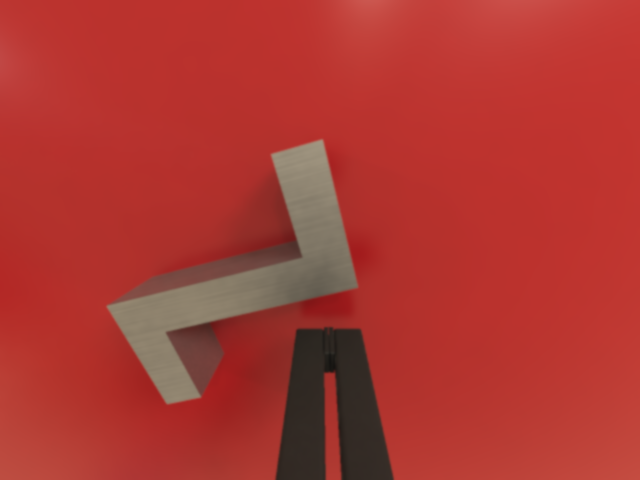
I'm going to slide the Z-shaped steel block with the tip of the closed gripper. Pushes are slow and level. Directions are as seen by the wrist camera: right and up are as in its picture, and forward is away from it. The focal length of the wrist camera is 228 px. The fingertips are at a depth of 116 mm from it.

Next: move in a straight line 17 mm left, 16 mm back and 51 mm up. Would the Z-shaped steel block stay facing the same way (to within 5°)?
No.

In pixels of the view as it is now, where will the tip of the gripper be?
(290, 233)

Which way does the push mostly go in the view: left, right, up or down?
up

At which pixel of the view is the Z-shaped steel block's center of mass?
(241, 281)

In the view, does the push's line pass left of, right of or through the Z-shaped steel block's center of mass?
Right of it
